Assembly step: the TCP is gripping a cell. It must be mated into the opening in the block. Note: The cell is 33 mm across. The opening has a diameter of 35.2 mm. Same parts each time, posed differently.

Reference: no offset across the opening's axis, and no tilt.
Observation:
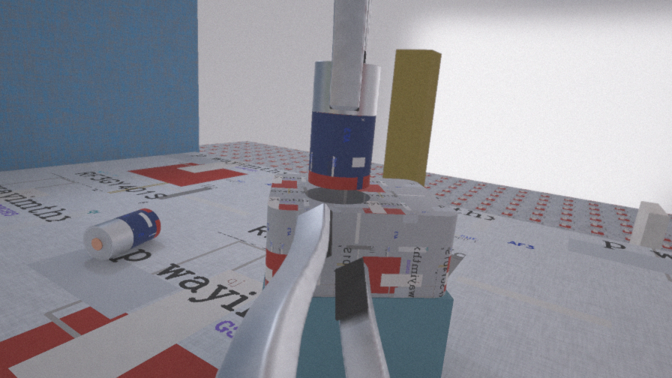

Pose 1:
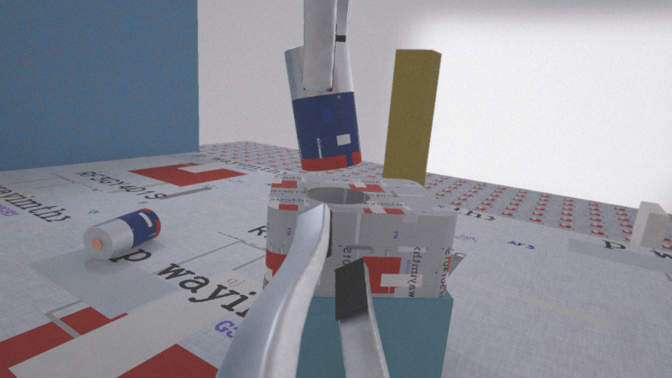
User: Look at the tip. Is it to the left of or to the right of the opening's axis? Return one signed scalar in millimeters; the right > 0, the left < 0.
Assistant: -4

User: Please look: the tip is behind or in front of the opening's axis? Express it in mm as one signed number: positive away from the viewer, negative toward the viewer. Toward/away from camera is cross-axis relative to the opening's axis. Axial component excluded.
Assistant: 5

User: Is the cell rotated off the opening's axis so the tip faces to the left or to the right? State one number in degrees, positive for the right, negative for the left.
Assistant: 12

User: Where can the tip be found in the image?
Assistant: x=331, y=165

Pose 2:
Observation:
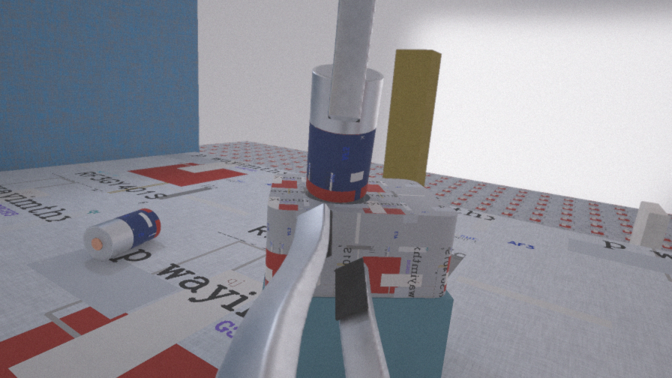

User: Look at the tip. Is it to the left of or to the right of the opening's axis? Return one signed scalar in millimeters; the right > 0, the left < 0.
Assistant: -1

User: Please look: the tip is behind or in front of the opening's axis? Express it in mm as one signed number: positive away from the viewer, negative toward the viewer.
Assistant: 0

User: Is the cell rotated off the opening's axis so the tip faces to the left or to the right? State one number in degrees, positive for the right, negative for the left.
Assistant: -1

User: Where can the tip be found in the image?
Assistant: x=336, y=186

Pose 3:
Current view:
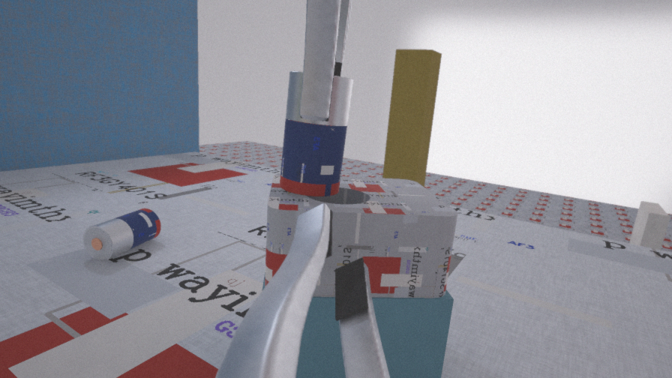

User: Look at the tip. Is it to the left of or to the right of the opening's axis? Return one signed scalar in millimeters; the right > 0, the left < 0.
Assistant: -16

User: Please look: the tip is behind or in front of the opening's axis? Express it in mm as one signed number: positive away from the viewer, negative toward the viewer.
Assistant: 7

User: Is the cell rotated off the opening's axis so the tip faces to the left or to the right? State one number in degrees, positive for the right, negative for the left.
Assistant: -3

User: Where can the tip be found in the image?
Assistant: x=309, y=188

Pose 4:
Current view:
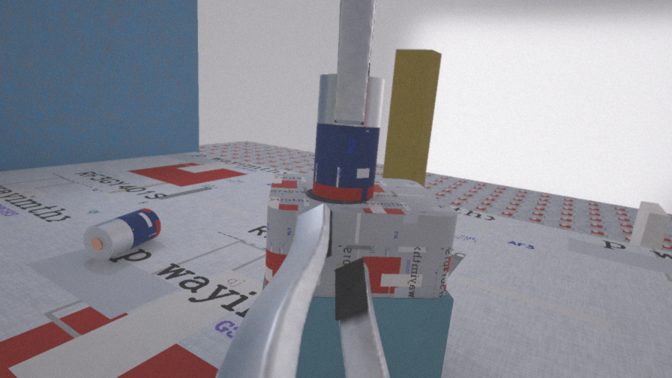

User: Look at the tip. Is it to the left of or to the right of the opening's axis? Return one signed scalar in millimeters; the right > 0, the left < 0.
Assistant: 3

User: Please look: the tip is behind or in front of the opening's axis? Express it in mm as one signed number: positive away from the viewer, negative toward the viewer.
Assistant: 0

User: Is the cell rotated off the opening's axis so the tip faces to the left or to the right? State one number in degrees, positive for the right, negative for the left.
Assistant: 0

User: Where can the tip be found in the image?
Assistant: x=342, y=194

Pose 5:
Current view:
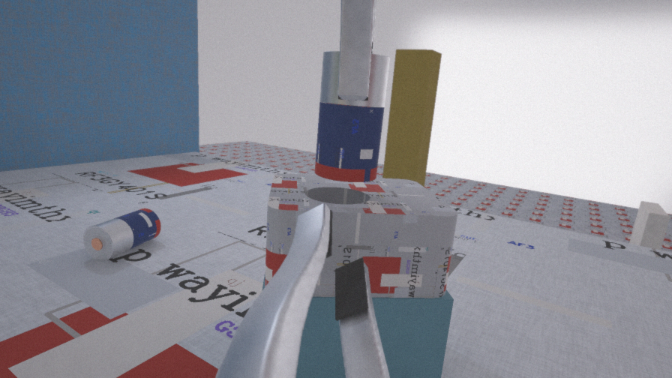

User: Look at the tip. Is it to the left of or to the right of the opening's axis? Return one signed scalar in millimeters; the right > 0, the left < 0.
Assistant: 3

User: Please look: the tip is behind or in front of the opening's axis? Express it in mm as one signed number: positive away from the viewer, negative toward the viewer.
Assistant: 0

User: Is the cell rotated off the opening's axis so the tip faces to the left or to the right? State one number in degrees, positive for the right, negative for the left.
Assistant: -1

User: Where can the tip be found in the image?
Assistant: x=345, y=175

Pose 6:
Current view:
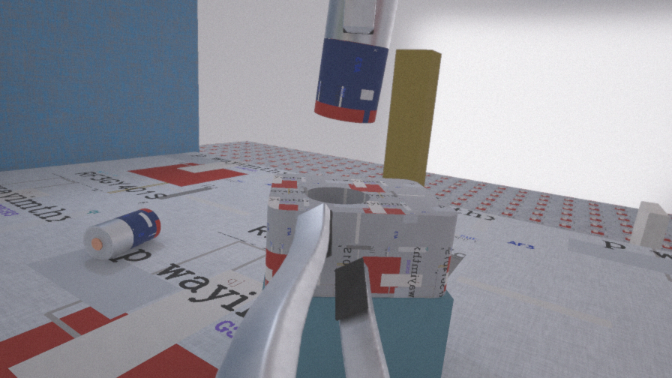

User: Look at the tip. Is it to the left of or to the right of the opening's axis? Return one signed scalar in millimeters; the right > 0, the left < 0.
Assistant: 0

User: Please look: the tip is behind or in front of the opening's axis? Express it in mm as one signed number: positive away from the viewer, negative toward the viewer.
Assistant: 7

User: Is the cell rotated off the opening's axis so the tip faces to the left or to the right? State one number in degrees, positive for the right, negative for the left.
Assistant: -5

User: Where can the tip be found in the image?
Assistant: x=344, y=116

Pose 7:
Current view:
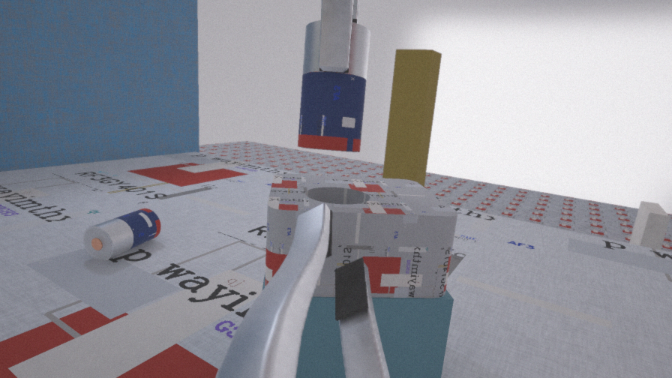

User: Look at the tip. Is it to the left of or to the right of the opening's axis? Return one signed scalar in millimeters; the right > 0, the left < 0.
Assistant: -7

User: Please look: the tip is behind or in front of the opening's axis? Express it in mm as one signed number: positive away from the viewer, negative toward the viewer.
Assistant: 1

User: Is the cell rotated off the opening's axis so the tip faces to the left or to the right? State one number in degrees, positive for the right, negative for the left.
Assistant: 0

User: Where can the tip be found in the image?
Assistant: x=328, y=149
